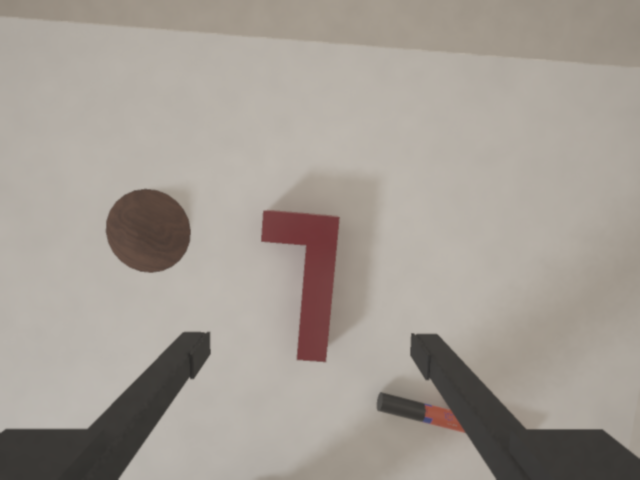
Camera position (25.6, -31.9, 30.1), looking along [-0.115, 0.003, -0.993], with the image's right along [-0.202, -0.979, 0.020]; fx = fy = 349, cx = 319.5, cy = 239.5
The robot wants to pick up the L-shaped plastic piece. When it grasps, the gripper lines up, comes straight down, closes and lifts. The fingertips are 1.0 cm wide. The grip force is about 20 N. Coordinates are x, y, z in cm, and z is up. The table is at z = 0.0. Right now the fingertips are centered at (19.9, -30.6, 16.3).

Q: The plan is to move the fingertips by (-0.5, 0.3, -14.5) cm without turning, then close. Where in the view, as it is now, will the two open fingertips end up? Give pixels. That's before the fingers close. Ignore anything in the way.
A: (259, 277) and (358, 278)

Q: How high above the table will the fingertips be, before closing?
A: 1.8 cm

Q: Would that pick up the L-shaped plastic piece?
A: Yes

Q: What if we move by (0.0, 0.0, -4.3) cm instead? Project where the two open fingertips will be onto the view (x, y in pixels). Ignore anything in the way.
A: (233, 310) and (387, 311)

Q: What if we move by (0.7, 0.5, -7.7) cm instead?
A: (235, 283) and (366, 285)

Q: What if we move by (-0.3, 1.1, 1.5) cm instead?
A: (173, 372) and (394, 373)

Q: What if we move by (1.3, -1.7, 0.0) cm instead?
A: (243, 303) and (444, 304)

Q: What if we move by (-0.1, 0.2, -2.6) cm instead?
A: (223, 324) and (392, 325)

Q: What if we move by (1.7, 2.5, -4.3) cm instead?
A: (180, 288) and (336, 290)

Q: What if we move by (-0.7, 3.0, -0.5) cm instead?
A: (149, 367) and (341, 368)
